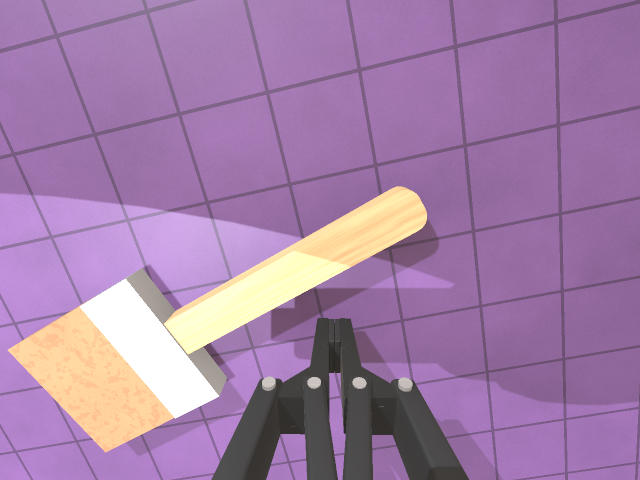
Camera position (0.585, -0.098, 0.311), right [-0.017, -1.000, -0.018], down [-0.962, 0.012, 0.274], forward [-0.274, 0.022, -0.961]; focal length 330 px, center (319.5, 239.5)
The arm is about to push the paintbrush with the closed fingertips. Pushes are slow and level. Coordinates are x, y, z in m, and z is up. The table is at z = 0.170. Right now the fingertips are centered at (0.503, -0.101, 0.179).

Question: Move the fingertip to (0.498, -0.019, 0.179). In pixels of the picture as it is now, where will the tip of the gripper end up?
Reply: (157, 343)

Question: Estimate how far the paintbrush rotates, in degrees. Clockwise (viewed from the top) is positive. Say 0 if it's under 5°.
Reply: 0
